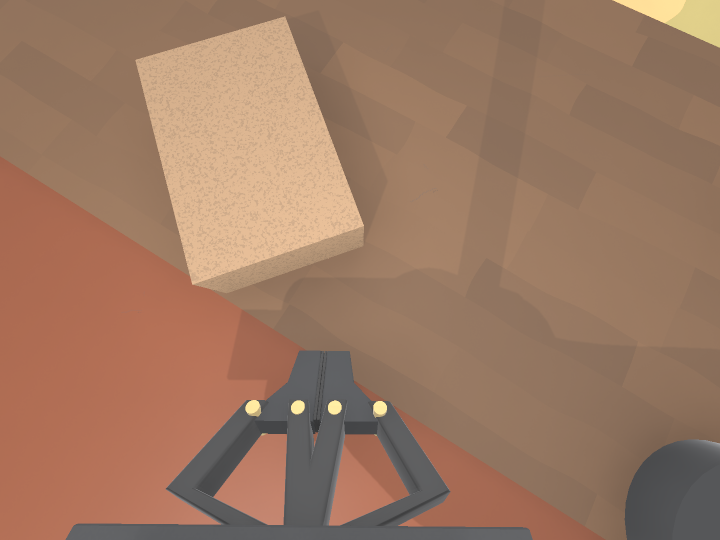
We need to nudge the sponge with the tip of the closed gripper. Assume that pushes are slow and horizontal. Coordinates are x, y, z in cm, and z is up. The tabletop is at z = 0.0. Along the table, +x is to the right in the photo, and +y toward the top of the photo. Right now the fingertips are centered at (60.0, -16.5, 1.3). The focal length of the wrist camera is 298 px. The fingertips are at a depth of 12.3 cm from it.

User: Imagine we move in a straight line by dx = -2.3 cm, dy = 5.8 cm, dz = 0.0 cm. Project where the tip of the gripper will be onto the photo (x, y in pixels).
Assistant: (276, 223)

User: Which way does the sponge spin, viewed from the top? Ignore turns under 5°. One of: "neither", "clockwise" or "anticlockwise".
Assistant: neither
